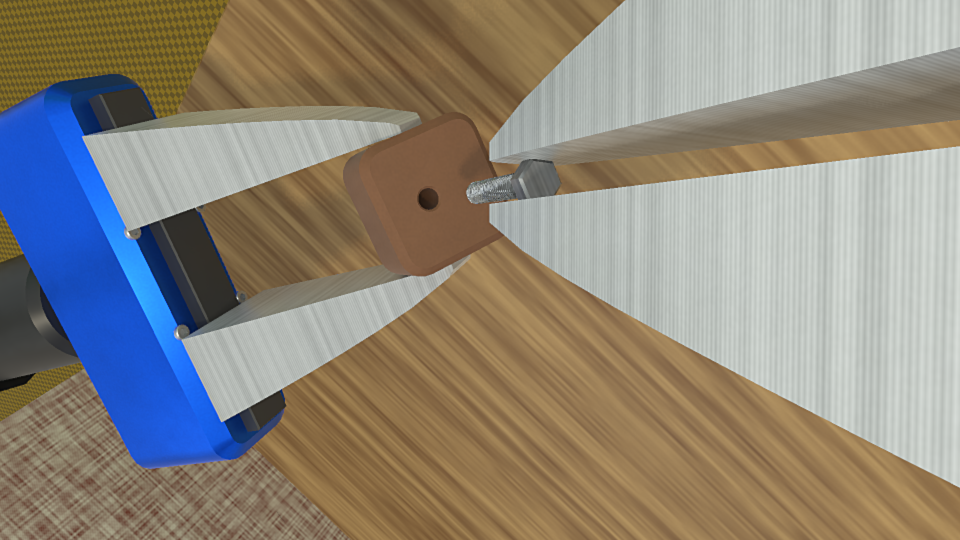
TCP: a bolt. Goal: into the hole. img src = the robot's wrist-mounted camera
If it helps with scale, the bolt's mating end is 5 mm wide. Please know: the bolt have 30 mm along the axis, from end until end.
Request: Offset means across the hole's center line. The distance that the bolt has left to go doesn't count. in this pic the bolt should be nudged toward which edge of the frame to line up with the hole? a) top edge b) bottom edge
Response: a
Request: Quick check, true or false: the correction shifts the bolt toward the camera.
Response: True
